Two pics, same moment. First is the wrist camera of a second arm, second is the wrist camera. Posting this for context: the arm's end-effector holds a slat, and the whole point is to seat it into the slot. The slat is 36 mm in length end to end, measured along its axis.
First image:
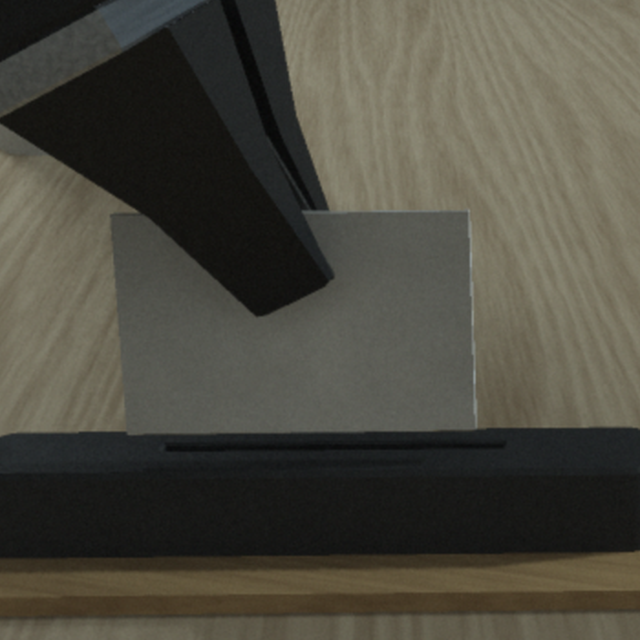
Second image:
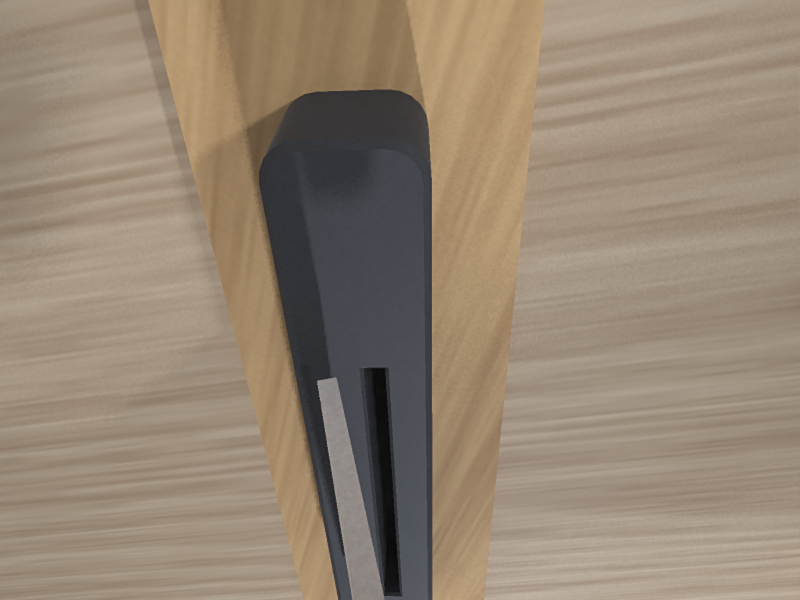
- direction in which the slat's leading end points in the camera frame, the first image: [0.01, 0.98, 0.19]
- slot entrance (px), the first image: (333, 445)
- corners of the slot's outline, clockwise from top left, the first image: (165, 443), (504, 440), (502, 447), (160, 450)
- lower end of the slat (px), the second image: (347, 517)
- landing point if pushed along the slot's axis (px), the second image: (349, 488)
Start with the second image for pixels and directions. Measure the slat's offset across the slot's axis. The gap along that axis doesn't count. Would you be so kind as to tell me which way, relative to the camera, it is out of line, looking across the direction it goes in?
Toward the camera
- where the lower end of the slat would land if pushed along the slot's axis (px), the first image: (305, 458)
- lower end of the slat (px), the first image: (303, 431)
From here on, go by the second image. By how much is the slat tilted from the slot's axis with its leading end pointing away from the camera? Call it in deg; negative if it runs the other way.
2
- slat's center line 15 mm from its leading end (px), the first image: (298, 340)
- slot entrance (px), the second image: (384, 503)
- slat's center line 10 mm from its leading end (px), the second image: (359, 581)
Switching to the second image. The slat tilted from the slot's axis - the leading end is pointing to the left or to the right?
left
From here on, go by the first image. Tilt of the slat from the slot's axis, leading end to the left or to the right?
left
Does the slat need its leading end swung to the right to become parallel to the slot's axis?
yes
